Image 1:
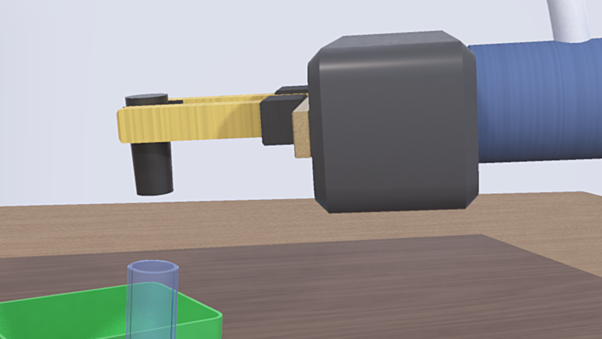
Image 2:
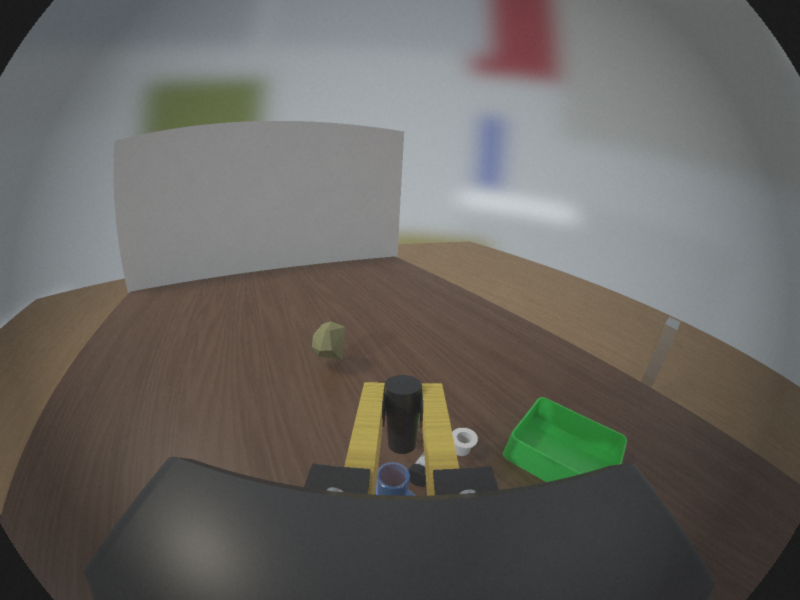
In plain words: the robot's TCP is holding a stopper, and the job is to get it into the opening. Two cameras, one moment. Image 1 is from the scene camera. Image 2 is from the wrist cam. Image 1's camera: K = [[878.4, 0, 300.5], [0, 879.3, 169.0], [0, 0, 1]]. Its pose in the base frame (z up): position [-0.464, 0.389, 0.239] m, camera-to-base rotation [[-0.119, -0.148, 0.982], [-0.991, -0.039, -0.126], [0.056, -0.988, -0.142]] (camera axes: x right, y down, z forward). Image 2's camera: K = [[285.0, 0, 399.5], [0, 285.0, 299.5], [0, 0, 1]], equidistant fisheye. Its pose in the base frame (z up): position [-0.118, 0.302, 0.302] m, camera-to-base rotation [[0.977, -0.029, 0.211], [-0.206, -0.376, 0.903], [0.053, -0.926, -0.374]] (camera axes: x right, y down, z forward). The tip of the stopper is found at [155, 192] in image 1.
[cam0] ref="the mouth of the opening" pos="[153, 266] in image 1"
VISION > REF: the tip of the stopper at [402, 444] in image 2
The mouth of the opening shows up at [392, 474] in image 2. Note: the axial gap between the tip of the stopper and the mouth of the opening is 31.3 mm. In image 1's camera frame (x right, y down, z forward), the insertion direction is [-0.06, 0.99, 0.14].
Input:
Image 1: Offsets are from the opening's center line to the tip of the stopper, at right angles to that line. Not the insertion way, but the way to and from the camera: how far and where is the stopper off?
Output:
4.2 mm too far from the camera
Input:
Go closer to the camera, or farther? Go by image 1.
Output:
Closer.
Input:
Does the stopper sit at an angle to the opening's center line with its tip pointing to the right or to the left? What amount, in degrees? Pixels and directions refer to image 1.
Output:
7 deg right
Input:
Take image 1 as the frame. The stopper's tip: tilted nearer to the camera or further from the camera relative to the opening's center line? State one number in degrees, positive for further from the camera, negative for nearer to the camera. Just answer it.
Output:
1
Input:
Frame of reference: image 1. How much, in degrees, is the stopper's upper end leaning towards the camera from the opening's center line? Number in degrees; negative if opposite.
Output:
1
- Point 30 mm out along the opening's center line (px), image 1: [155, 197]
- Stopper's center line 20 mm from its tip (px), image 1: [151, 146]
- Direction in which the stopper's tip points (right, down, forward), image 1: [0.06, 0.98, 0.18]
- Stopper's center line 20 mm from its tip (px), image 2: [402, 417]
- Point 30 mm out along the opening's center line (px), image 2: [394, 447]
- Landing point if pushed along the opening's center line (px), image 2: [399, 473]
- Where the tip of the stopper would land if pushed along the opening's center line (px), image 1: [152, 263]
